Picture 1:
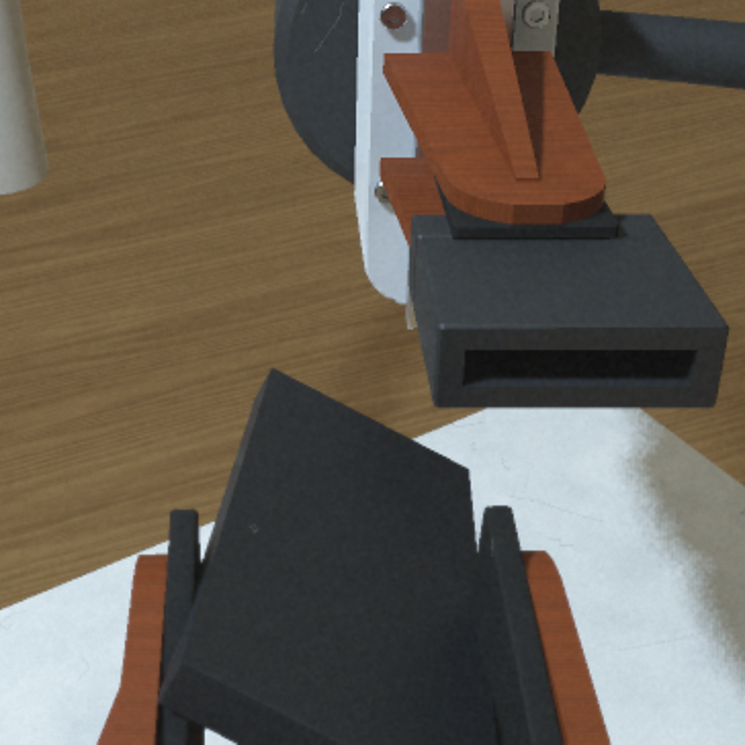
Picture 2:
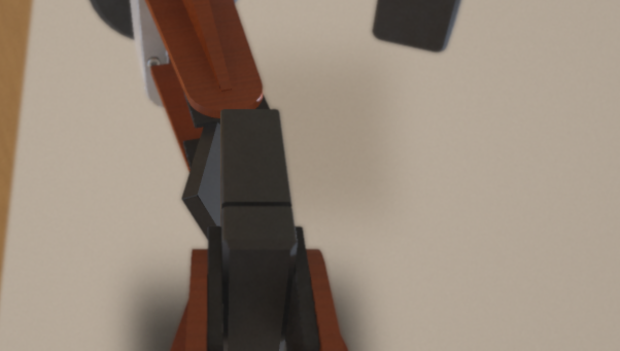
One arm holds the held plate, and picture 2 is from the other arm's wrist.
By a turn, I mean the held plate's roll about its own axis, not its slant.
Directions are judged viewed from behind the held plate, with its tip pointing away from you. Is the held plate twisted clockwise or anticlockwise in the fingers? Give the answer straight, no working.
clockwise

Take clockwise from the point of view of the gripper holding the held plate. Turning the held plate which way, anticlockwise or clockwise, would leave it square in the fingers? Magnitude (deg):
anticlockwise, 27°

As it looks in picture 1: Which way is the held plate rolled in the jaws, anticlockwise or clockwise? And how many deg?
clockwise, 27°

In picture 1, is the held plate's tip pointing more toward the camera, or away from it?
away

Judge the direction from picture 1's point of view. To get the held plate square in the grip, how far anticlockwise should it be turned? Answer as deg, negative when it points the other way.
27
